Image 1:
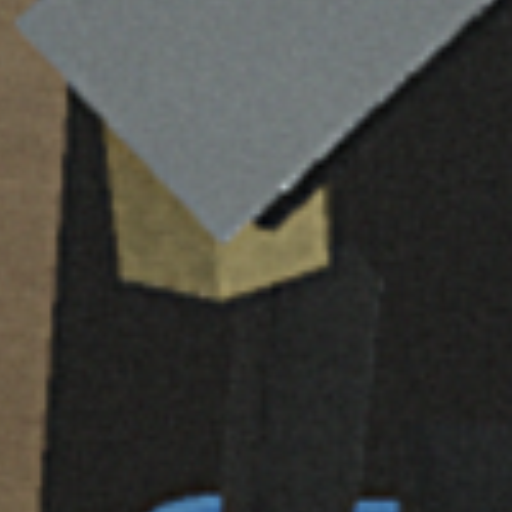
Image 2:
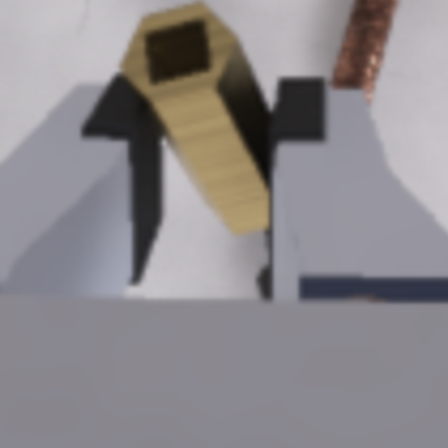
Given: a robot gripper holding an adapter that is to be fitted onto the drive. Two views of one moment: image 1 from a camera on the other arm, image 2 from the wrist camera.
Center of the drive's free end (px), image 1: [311, 262]
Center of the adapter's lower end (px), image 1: [227, 247]
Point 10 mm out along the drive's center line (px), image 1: [328, 88]
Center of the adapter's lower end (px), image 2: [253, 191]
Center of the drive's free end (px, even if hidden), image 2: [296, 224]
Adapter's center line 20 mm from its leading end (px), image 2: [211, 113]
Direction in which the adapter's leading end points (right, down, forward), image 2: [0.19, 0.45, 0.87]
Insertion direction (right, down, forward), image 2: [0.00, 0.34, 0.94]
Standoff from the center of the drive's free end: 2.0 mm
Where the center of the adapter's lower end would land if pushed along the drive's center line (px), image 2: [254, 196]
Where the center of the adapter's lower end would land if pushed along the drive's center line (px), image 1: [224, 281]

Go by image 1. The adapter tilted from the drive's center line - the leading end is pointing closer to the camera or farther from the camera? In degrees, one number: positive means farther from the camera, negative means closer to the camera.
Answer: 9.5

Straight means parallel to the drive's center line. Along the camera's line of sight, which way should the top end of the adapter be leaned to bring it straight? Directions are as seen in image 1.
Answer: Away from the camera

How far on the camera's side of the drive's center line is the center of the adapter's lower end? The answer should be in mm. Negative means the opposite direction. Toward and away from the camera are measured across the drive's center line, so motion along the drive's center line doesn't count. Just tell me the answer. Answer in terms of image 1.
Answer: 4.5

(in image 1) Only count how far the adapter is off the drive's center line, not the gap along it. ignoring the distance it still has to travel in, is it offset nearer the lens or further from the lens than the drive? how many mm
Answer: nearer the lens, 4.5 mm

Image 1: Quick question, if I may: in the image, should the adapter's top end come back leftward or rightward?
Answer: It should come back 9.2° rightward.

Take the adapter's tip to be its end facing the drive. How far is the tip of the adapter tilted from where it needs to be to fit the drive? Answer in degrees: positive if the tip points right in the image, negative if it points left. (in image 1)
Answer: +9.2°

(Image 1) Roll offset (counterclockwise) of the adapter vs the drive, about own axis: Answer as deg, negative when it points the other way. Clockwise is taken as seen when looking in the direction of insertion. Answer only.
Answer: -19.4

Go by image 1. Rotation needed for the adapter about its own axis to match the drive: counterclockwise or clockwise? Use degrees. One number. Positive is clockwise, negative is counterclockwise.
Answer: -19.4
